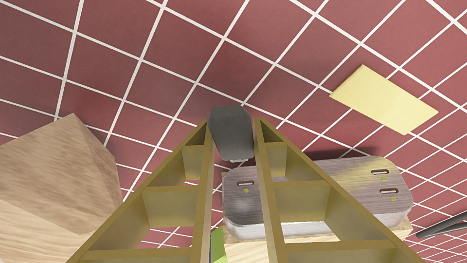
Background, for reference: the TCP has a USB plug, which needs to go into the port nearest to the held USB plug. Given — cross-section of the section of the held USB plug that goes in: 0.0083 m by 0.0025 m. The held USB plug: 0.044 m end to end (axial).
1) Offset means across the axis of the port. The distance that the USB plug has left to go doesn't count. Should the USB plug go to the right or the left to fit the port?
It should go to the right.
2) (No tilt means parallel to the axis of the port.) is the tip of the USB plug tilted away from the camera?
yes
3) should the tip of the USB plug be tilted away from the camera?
no
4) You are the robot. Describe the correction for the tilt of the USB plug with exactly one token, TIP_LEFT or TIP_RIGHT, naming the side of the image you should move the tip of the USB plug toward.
TIP_LEFT
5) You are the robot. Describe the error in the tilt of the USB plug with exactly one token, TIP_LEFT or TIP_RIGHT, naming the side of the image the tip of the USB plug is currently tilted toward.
TIP_RIGHT
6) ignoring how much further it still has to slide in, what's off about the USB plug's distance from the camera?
it's too far
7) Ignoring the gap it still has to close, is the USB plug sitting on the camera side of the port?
No
